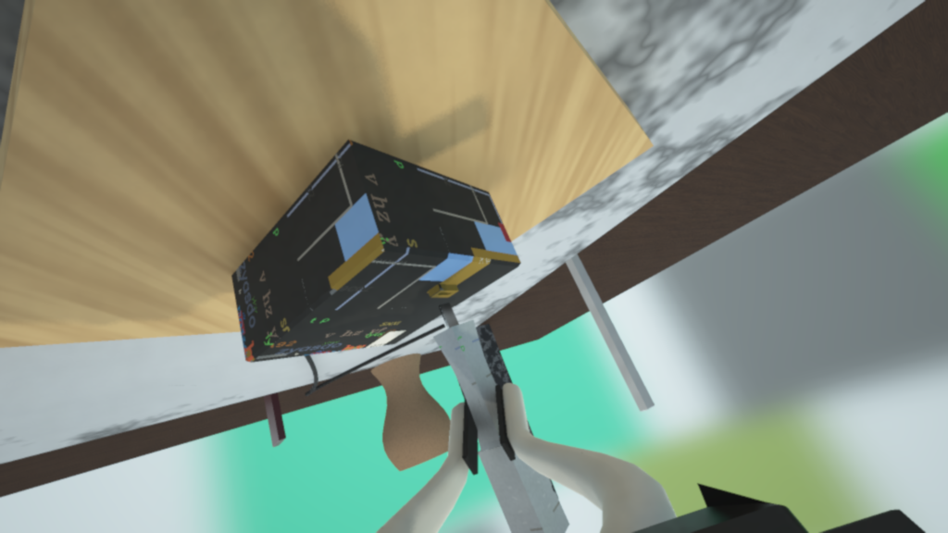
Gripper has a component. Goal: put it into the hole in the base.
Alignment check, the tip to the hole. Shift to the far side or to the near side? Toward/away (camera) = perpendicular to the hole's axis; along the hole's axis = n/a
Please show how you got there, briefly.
Tip at [443, 304], hole at [444, 293]
Gap along the axis ≈ 2.3 mm
Pushed straight in, it lands at [440, 297]
Its miss has a component of 1.6 px to the far side
Scale that way ≈ 1.04 px/mm
Offset = 1.6 / 1.04 = 1.5 mm
Final answer: Near side

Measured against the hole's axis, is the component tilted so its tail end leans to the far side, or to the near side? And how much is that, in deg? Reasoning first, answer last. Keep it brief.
If it were straight, the component would be seen about 74° from end-on
It's seen about 82° from end-on
Its tail end leans 82 - 74 = 8° to the far side, so its tip points to the near side
Final answer: Far side, 8°

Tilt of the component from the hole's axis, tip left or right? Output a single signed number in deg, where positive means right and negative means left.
-4

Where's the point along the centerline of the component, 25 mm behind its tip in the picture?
[479, 387]

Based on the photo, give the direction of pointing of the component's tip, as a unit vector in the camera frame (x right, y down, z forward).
[-0.41, -0.89, 0.19]

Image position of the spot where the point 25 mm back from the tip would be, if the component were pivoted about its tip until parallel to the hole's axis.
[474, 390]
